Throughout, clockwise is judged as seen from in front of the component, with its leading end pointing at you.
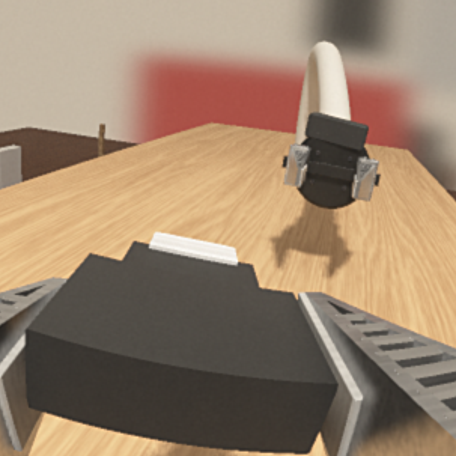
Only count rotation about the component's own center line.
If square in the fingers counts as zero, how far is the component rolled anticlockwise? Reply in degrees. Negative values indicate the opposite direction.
9

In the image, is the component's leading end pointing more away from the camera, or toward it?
away
